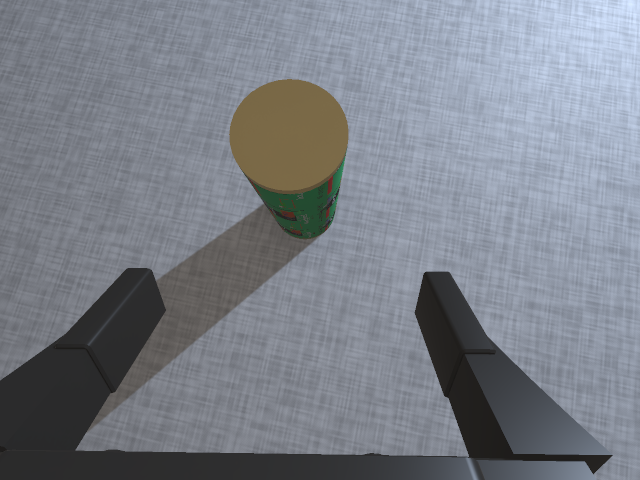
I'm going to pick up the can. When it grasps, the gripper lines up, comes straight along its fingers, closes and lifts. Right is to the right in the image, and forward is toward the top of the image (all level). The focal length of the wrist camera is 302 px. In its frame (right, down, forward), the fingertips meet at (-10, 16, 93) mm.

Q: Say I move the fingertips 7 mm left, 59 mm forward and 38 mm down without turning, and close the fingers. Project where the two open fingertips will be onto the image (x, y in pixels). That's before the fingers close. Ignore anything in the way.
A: (198, 160) and (370, 162)

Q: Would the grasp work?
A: Yes

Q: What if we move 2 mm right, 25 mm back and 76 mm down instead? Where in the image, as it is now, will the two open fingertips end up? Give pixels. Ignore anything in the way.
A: (233, 335) and (380, 336)

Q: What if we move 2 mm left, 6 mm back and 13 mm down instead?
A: (172, 308) and (401, 311)

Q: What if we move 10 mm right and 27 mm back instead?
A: (187, 380) and (458, 384)

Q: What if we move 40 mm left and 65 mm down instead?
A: (149, 289) and (302, 290)
